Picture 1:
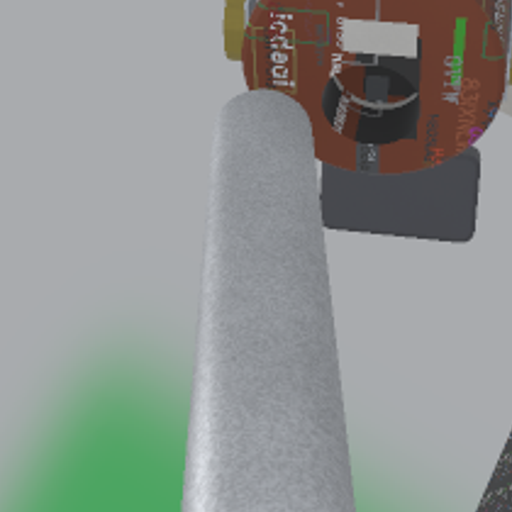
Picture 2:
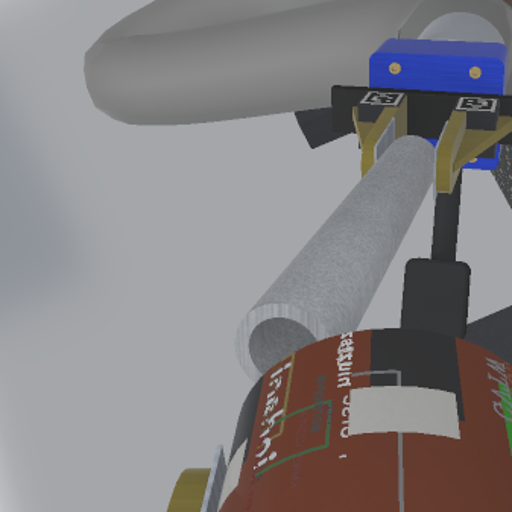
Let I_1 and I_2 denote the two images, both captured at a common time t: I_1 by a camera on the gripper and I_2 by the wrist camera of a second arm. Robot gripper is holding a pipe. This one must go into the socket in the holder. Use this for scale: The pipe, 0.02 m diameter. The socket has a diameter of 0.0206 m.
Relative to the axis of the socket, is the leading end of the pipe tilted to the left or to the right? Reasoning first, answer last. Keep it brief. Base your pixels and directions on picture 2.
Leading end at (284, 352)
50 mm back along its center line: (354, 247)
If it were straight, that would be at (310, 204)
The difference has a component of 47.2 px to the right
At about 3.97 px/mm, that's 47.2 / 3.97 = 11.9 mm
Its tail end leans asin(11.9 / 50) = 14° that way, so its leading end points to the left
Answer: left

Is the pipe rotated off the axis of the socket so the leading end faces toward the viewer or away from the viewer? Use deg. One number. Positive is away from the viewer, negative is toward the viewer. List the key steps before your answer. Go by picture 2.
Leading end at (284, 352)
50 mm back along its center line: (354, 247)
If it were straight, that would be at (310, 204)
The difference has a component of 33.3 px away from the viewer
At about 3.25 px/mm, that's 33.3 / 3.25 = 10.2 mm
Its tail end leans asin(10.2 / 50) = 12° that way, so its leading end points toward the viewer
Answer: -12

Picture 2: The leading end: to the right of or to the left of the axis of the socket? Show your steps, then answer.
Leading end at (284, 352), socket at (393, 407)
Gap along the axis ≈ 12.7 mm
Pushed straight in, it lands at (275, 406)
Its miss has a component of 118.1 px to the left
Scale that way ≈ 5.85 px/mm
Offset = 118.1 / 5.85 = 20.2 mm
Answer: left

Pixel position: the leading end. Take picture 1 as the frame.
(262, 135)

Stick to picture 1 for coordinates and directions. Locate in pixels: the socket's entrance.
(370, 105)

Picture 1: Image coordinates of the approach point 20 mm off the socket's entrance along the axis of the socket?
(357, 167)

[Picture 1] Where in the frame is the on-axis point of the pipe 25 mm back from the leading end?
(263, 193)

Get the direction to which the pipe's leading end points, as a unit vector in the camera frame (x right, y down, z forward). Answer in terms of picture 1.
[-0.03, -0.40, 0.92]

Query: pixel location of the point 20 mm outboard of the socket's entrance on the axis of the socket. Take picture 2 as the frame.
(392, 325)

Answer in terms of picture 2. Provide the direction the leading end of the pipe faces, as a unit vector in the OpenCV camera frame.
[-0.21, 0.27, -0.94]

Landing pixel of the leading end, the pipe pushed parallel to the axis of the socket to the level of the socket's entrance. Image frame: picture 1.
(274, 98)

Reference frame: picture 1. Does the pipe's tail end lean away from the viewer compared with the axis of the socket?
no

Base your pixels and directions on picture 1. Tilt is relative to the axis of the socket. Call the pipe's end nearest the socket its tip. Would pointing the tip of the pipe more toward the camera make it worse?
No
